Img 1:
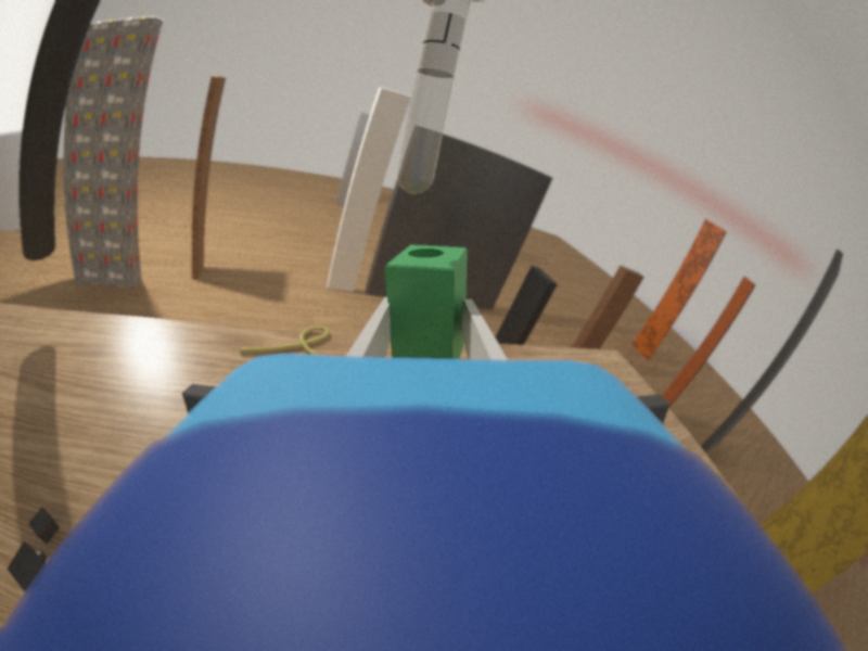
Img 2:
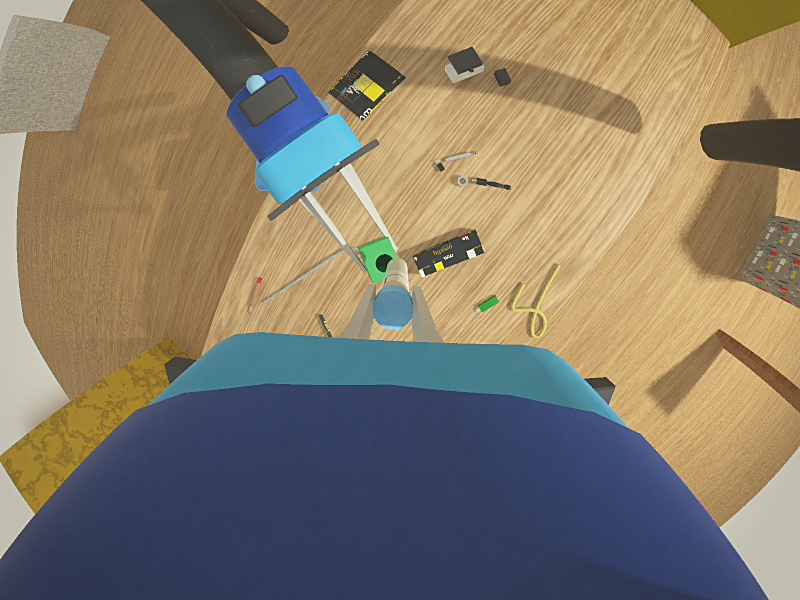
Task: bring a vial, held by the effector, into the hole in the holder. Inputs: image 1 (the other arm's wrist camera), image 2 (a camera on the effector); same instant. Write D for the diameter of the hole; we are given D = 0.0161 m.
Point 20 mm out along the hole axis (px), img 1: (425, 207)
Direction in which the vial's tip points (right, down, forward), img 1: [-0.18, 0.86, 0.48]
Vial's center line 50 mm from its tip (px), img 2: (395, 280)
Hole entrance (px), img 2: (384, 263)
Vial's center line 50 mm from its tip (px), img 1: (433, 81)
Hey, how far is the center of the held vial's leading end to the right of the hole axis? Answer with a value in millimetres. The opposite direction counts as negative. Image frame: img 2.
6.8
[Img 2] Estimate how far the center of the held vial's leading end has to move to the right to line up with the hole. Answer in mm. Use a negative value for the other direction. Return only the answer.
-6.8
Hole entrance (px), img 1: (426, 252)
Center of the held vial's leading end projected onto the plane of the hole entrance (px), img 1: (413, 250)
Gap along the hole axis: 26.2 mm
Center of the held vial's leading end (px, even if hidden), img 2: (397, 266)
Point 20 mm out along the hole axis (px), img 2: (387, 265)
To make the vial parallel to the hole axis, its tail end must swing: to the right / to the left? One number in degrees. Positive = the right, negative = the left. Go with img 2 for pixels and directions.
10
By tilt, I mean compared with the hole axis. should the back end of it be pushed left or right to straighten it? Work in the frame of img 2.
right
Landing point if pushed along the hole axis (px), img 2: (392, 263)
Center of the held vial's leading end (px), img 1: (412, 192)
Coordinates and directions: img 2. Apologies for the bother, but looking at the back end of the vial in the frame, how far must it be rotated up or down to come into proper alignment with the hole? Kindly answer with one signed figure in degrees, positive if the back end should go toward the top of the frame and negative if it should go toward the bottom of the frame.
+5°
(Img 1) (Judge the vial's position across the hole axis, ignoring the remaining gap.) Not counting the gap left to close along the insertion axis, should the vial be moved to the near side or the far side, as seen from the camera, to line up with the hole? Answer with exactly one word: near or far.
near
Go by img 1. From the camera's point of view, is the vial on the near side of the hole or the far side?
The far side.
